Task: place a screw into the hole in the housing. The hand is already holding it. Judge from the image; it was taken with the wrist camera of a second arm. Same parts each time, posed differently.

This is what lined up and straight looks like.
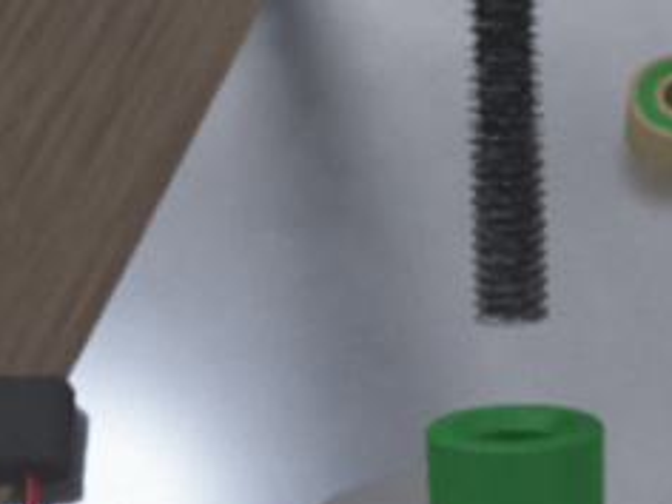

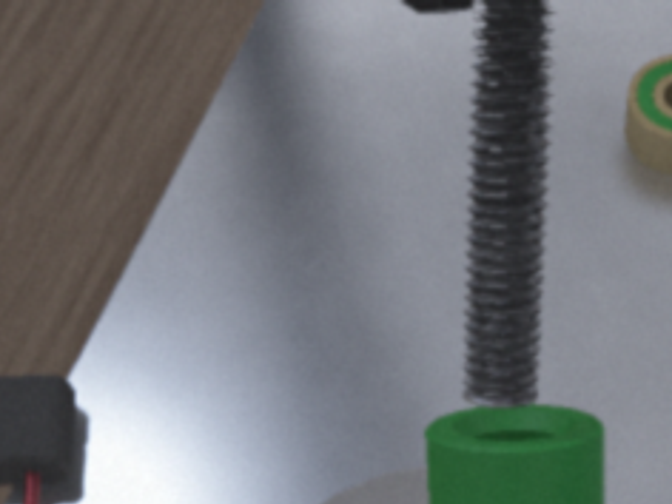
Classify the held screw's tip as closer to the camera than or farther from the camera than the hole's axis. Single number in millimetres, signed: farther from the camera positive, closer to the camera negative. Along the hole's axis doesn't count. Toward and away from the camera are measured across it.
-2
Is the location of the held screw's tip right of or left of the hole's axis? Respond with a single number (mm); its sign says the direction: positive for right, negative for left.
-1
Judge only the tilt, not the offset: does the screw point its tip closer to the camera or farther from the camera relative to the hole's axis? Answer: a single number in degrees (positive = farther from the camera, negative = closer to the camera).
2.8
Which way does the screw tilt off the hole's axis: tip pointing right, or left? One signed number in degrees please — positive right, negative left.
-3.9

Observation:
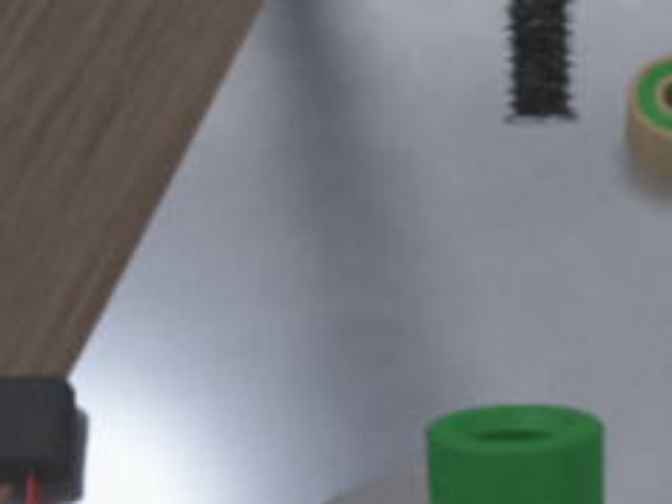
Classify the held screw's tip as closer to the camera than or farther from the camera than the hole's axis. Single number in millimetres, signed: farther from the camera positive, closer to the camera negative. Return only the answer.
6
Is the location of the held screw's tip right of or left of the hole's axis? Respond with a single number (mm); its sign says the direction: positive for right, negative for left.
3
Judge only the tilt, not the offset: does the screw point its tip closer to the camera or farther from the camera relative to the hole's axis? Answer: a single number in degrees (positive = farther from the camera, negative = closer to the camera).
-1.4
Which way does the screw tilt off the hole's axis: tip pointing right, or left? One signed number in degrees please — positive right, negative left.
-0.1

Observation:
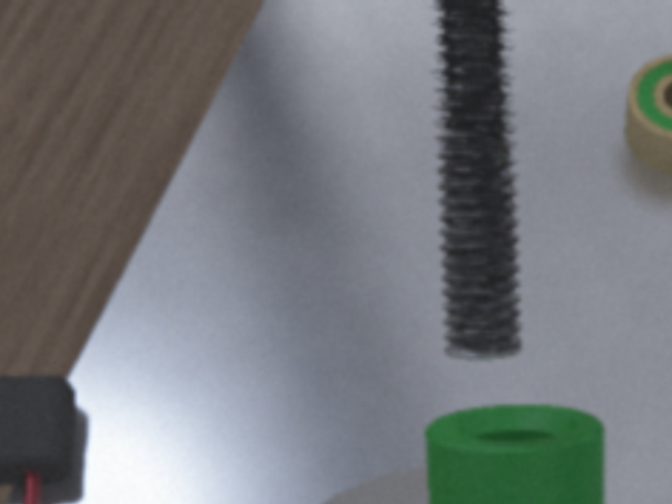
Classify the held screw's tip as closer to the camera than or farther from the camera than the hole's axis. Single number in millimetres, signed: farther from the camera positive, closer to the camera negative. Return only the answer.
-5
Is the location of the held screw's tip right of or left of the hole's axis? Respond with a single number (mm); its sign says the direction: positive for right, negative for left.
-3
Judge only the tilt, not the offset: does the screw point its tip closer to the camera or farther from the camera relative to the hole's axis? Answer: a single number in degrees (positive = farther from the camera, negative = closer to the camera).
0.0
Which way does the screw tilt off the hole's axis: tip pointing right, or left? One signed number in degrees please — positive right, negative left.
0.0

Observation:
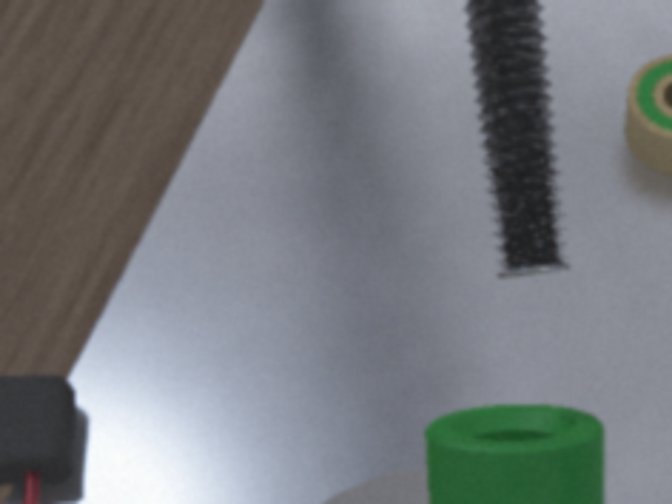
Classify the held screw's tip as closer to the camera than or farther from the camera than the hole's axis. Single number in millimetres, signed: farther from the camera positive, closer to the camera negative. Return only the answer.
3
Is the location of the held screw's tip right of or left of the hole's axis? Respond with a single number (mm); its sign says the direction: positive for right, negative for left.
2
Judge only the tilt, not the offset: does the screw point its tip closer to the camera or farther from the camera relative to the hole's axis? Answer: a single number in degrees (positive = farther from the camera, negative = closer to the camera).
-9.3
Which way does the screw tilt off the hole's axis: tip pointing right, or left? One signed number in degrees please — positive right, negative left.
5.5

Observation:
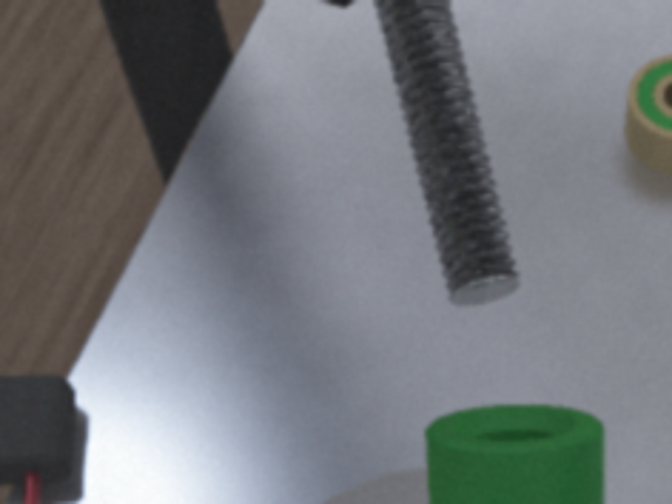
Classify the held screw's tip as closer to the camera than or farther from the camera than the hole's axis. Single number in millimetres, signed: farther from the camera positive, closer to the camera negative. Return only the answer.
6
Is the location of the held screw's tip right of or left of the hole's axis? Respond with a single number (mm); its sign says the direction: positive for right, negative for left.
-3
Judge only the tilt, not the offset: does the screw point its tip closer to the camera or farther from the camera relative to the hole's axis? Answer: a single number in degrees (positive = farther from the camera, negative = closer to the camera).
-24.5
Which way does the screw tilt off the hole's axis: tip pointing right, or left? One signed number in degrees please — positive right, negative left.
12.5

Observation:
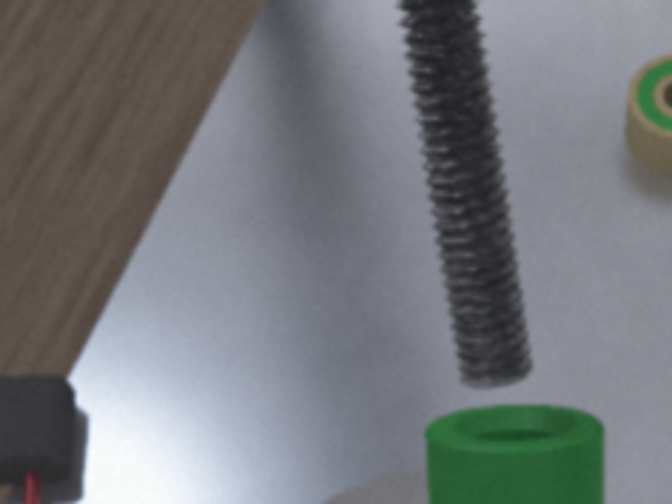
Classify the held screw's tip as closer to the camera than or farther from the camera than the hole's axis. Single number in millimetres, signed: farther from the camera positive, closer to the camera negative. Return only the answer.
-1
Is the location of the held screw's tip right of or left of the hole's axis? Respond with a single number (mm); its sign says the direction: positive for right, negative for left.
-2
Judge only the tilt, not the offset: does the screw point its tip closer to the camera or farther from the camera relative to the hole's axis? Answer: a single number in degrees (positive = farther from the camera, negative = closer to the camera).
5.2
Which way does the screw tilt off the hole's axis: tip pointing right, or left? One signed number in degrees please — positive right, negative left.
6.9

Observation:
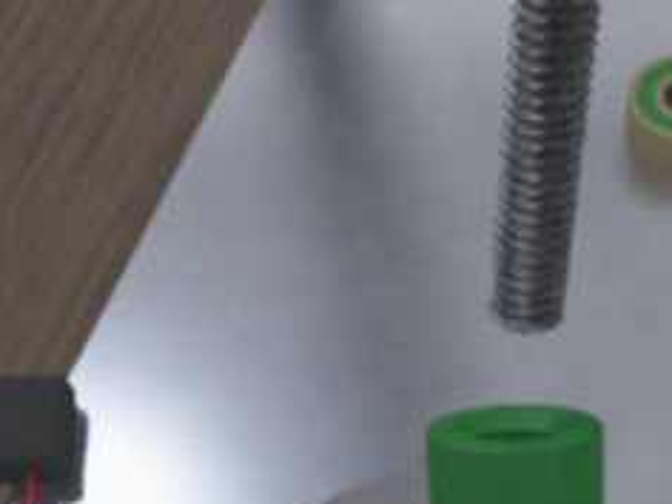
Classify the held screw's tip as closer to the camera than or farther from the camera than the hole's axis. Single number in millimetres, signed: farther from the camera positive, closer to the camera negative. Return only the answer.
1
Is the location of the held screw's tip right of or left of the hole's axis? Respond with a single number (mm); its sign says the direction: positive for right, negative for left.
1
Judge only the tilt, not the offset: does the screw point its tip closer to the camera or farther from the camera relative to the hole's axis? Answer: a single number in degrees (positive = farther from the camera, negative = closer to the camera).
19.0
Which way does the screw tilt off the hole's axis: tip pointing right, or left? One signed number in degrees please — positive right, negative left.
-6.4
